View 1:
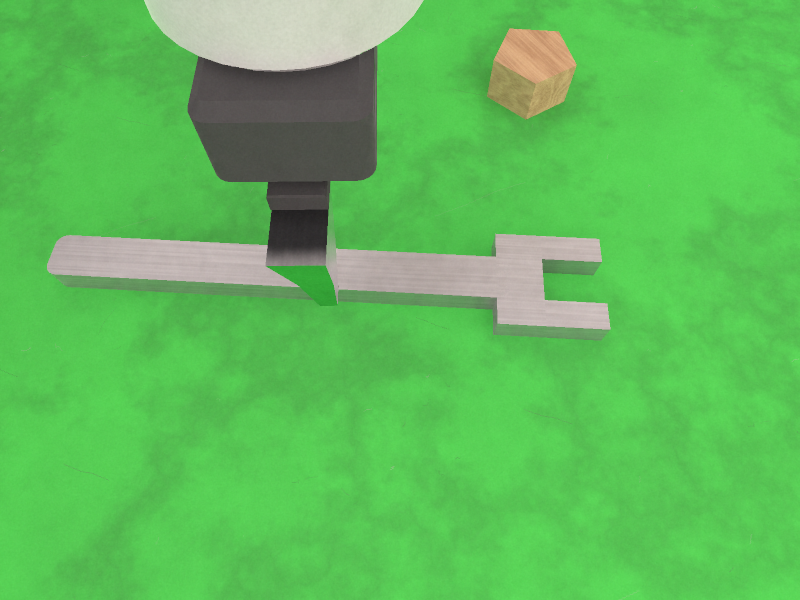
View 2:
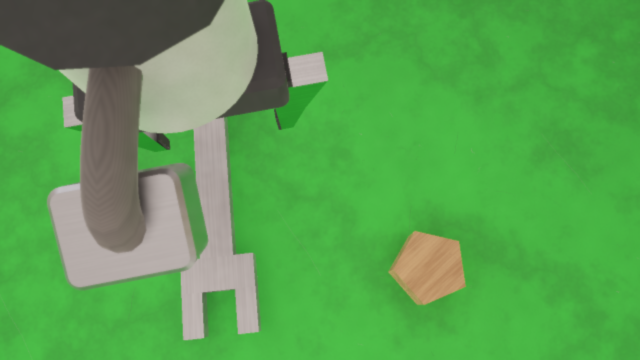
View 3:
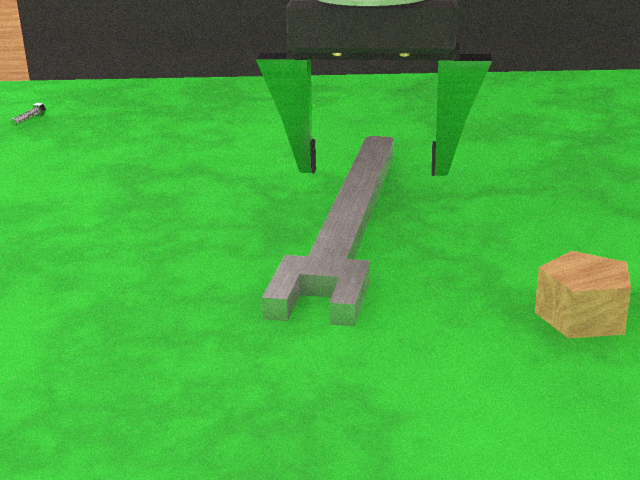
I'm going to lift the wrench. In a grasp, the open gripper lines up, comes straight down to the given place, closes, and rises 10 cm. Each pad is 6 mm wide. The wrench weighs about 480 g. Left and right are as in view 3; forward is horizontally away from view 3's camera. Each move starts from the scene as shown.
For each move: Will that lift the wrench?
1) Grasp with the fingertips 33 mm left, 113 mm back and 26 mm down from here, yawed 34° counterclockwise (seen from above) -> No.
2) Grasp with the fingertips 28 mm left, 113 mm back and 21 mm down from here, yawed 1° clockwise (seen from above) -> No.
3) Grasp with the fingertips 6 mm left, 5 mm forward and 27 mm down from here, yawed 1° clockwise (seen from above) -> Yes.
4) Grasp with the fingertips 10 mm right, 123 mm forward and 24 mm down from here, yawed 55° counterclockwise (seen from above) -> No.
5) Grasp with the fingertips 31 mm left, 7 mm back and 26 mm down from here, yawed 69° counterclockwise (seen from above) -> No.
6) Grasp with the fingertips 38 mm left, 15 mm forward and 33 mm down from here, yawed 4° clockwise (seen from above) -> No.
